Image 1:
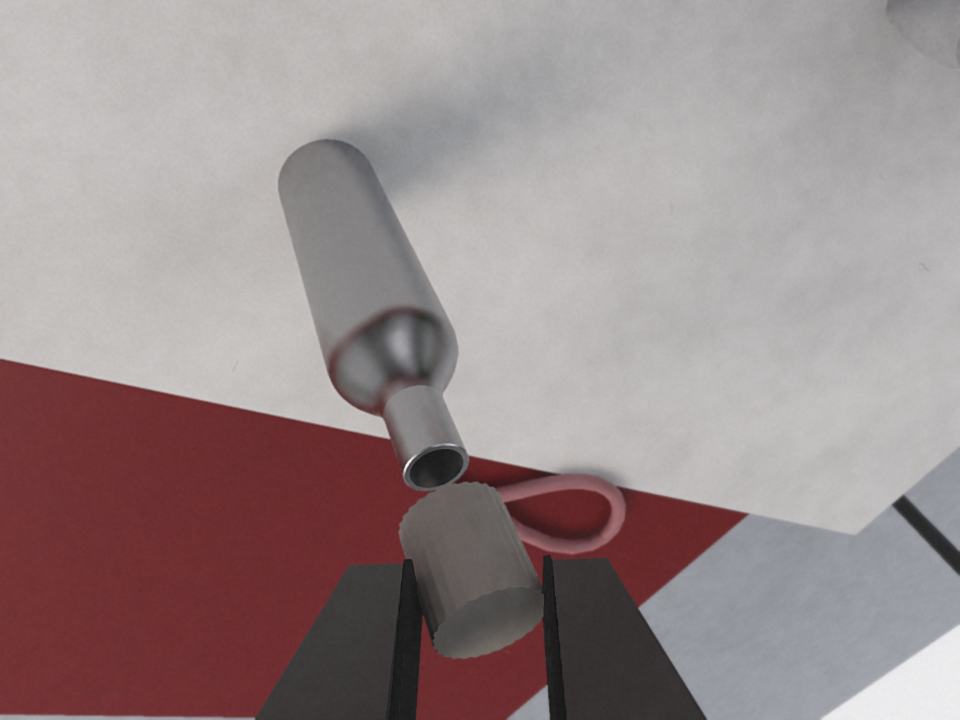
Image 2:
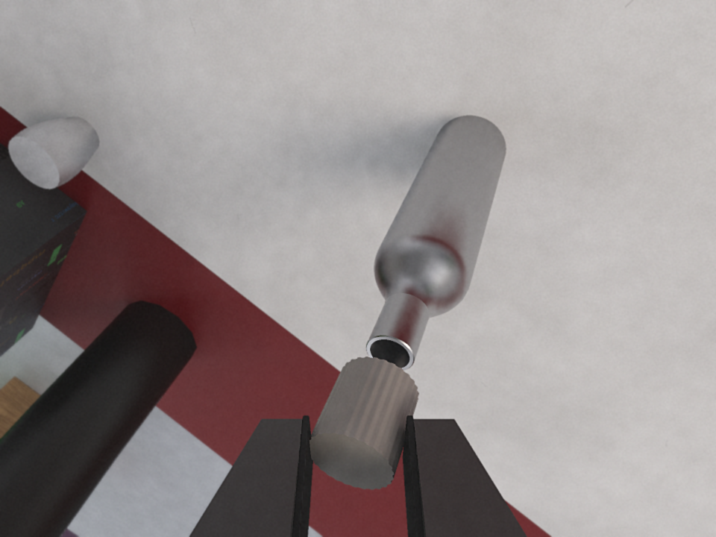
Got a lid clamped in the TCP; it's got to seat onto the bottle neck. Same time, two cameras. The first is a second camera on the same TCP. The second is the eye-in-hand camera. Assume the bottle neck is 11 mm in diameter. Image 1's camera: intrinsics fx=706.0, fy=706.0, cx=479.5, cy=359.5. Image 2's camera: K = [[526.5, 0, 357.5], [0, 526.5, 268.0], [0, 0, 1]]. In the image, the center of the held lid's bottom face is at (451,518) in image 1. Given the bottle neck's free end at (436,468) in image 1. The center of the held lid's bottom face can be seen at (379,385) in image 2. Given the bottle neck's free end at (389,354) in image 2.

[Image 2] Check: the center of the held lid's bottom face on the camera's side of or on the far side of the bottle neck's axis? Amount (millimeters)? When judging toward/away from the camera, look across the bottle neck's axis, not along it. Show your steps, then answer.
Image 2: leading end at (379,385), bottle neck at (389,354)
Image 1: leading end at (451,518), bottle neck at (436,468)
Let g be the gap along the axis, d the offset away from image 2's camera, and s the offset to the right in image 2
s ≈ 0.3 mm
In image 2 it looks 6.6 mm out along the axis: 0.77 g + 0.64 d = 6.6
In image 1 it looks 7.8 mm out along the axis: 0.78 g - 0.59 d - 0.21 s = 7.8
Solving: g = 9.4 mm, d = -1.0 mm
So: 1.0 mm to the camera's side
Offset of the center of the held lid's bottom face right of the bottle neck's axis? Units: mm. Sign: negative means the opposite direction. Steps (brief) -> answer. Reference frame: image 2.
Leading end at (379,385), bottle neck at (389,354)
Gap along the axis ≈ 9.4 mm
Pushed straight on, it lands at (392,352)
Its miss has a component of 1.5 px right
Scale that way ≈ 4.65 px/mm
Offset = 1.5 / 4.65 = 0.3 mm
So: +0.3
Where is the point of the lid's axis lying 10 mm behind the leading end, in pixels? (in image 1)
(472,574)
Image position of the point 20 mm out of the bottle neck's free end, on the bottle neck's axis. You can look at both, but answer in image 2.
(359,430)
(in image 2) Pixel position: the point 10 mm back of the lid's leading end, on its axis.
(363,425)
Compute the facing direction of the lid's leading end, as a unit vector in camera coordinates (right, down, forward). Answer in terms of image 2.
[0.33, -0.60, 0.73]
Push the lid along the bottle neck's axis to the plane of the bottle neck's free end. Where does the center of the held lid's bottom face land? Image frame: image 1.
(434,473)
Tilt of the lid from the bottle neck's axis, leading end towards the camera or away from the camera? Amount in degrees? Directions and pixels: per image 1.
0°
